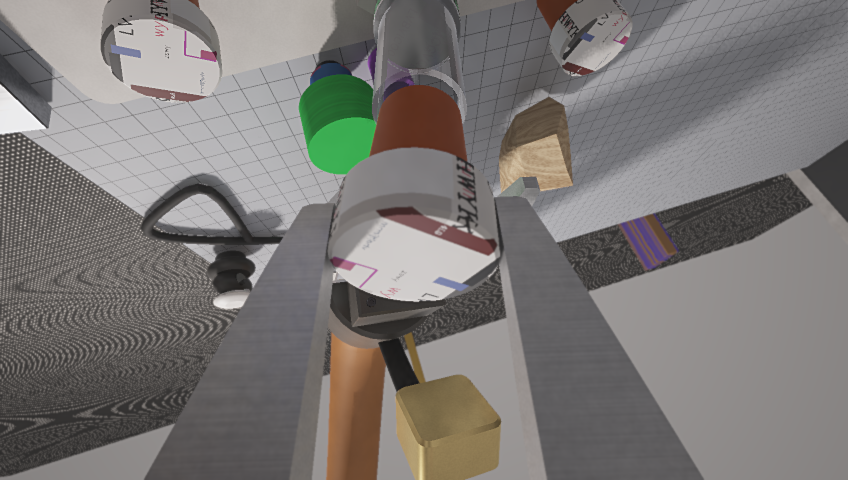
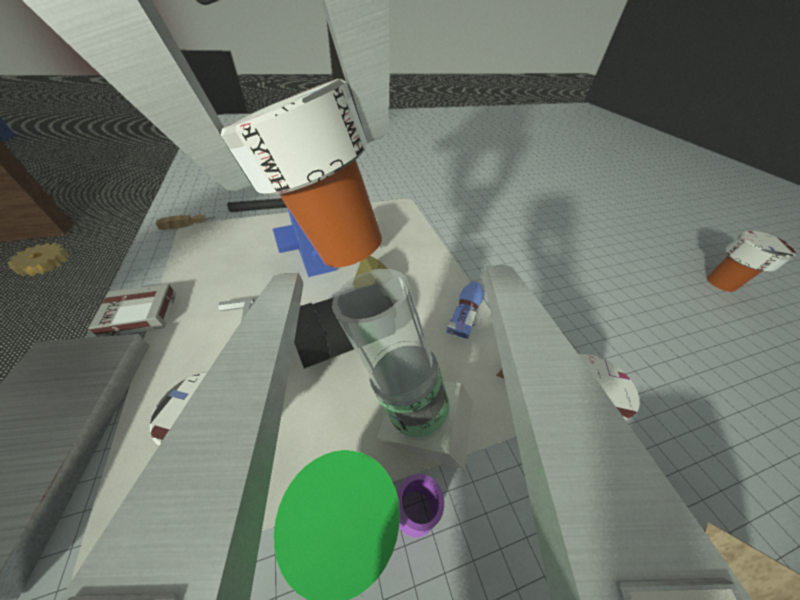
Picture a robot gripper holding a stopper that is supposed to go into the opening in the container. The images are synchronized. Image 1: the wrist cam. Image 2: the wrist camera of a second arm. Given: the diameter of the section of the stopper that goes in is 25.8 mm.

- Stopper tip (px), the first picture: x=419, y=122
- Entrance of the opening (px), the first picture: x=419, y=112
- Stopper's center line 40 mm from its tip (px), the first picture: x=414, y=238
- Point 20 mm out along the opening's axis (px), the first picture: x=420, y=155
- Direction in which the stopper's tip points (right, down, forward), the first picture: [0.02, -0.82, 0.57]
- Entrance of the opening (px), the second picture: x=370, y=293
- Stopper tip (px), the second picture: x=352, y=247
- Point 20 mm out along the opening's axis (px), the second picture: x=351, y=249
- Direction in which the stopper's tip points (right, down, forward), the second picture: [0.30, 0.71, 0.64]
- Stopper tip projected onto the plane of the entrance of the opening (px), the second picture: x=366, y=281
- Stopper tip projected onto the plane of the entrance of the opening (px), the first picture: x=419, y=88
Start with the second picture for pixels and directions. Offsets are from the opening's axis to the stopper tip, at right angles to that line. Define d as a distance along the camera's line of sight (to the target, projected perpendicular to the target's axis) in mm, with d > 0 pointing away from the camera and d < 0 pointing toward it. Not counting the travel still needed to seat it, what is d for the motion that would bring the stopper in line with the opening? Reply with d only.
-8.7
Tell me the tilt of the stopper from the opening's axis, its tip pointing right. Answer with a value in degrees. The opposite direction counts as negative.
3
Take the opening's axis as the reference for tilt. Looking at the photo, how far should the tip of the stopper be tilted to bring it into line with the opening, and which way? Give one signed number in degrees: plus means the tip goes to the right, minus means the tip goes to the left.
-3°
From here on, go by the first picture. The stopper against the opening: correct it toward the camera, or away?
away
